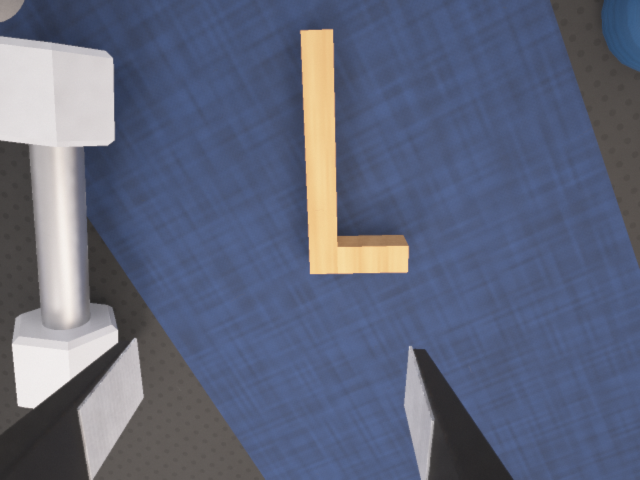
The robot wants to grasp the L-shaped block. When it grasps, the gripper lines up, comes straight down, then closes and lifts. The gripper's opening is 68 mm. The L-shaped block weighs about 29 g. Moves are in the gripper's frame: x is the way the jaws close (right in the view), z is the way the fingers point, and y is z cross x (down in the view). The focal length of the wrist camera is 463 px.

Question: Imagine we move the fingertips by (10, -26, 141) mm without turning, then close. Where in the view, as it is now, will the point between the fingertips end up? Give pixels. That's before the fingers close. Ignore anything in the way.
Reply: (323, 177)

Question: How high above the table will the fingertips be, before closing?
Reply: 12 mm

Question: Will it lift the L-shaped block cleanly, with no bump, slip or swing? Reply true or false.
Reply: true

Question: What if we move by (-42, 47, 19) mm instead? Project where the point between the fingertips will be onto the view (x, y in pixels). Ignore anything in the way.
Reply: (152, 460)

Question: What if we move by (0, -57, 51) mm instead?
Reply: (289, 128)
